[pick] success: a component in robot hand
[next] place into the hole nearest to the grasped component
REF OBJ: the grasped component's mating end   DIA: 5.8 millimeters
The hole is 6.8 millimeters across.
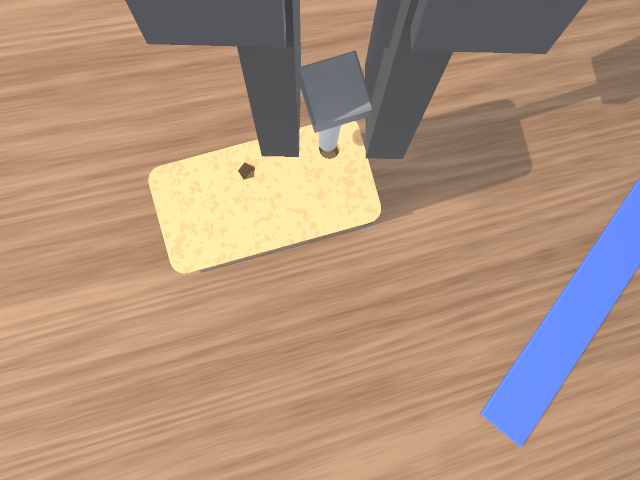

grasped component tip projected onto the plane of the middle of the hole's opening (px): (326, 148)
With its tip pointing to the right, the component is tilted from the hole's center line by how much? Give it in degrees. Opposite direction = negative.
0
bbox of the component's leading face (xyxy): [318, 132, 337, 151]
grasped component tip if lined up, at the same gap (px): (330, 142)
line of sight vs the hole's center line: 11°
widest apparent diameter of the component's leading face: 19 px
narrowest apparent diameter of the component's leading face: 18 px
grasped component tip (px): (327, 142)
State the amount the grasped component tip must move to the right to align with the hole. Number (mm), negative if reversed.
+1
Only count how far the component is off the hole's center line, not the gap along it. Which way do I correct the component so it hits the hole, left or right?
right
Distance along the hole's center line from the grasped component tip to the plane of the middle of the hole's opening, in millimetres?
Unclear from nearly end-on: probably 3 to 22 mm. A look from the side would help.
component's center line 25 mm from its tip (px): (330, 122)
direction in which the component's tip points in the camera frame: [-0.02, 0.03, 1.00]
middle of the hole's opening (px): (329, 148)
